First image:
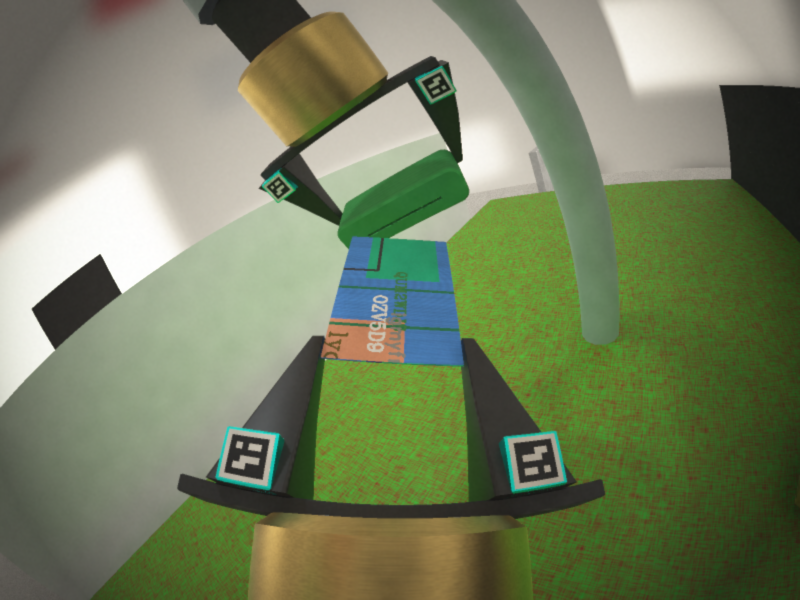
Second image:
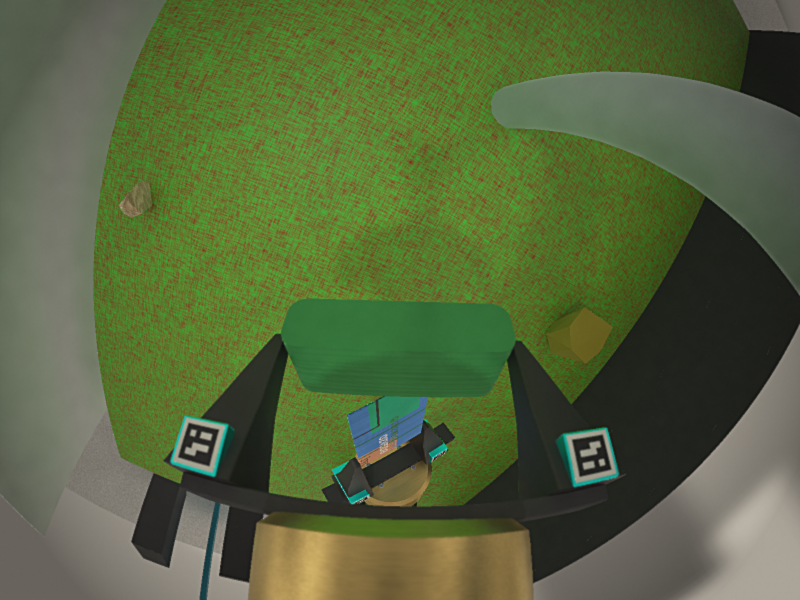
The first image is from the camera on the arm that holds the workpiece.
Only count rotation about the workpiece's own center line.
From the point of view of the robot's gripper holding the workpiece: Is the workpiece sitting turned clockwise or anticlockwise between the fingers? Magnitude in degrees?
Clockwise, 1°
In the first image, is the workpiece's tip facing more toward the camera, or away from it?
Away
